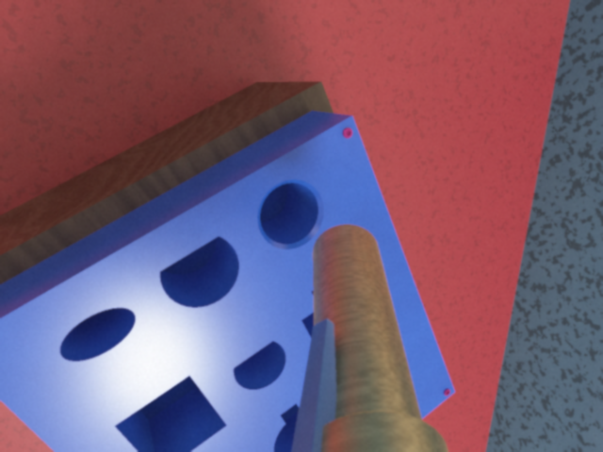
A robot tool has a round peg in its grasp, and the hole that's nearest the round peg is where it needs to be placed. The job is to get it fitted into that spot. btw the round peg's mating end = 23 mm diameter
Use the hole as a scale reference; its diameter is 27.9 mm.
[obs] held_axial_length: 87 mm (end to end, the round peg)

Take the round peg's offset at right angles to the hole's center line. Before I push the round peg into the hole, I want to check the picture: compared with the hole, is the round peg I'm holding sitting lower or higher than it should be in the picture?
lower
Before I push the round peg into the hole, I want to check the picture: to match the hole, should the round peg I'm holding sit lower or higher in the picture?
higher
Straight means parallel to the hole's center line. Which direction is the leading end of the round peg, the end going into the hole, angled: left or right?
right
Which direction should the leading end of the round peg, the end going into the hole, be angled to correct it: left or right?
left
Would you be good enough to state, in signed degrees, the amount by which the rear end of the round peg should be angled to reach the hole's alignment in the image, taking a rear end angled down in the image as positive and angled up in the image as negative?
-12°
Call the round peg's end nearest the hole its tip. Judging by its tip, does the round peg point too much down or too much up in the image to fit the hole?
up
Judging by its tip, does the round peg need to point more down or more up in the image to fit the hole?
down
